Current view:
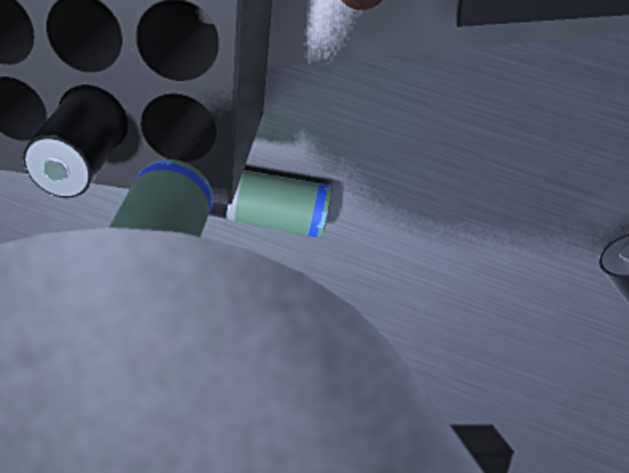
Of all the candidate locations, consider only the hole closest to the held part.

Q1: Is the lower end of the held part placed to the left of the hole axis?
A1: no
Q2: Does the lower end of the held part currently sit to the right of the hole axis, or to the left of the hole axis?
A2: right
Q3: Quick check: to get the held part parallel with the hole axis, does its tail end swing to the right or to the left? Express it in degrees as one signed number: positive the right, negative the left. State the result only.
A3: 0
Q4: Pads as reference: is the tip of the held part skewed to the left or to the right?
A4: right
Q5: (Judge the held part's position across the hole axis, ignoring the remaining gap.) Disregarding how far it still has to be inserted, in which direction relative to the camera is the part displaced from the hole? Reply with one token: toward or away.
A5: toward
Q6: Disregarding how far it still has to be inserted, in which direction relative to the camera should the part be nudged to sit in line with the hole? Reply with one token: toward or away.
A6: away
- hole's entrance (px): x=177, y=128
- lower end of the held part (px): x=174, y=192
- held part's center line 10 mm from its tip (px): x=163, y=215
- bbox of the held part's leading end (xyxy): [135, 158, 213, 224]
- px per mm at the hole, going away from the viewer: 2.8
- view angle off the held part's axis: 39°
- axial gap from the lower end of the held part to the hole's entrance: 0.0314 m
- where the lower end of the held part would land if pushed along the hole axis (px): x=202, y=131
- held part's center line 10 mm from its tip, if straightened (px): x=163, y=215
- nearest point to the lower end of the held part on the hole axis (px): x=146, y=189
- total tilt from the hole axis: 0°
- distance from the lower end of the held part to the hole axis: 0.0076 m
